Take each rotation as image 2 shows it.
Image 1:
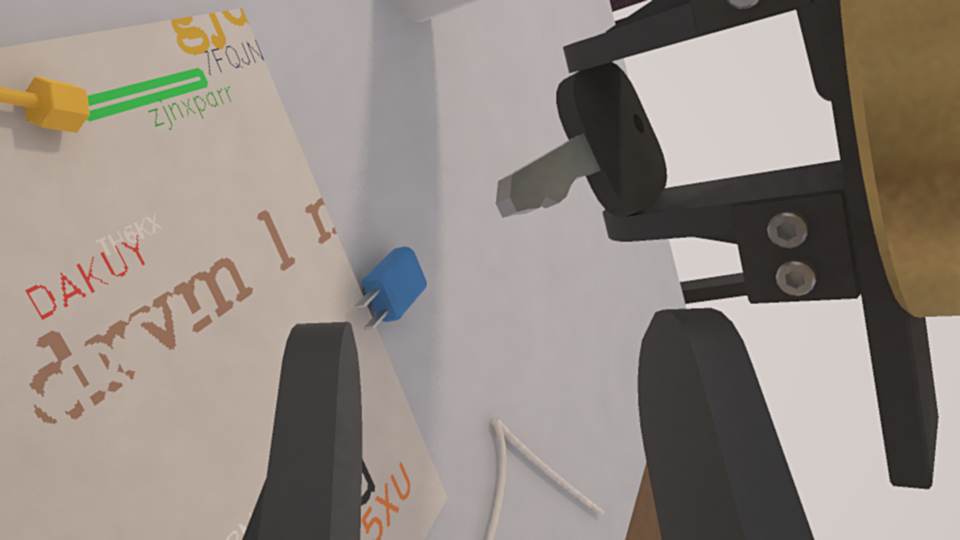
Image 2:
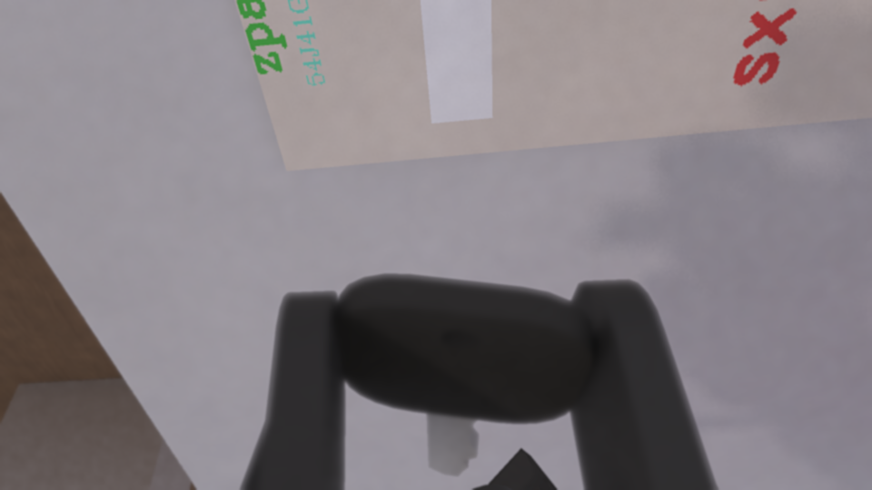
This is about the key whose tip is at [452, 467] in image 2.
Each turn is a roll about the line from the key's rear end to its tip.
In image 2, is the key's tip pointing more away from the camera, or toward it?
away
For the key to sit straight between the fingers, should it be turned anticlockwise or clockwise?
anticlockwise
